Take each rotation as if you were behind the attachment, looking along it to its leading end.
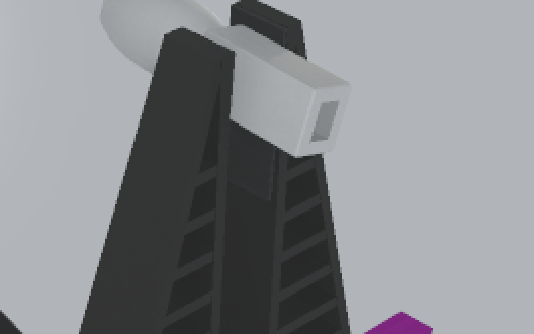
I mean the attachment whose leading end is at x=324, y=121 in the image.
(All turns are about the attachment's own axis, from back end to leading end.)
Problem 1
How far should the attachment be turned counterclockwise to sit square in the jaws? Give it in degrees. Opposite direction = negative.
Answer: -13.6
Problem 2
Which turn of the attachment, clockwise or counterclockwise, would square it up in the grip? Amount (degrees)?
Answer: 13.6° clockwise
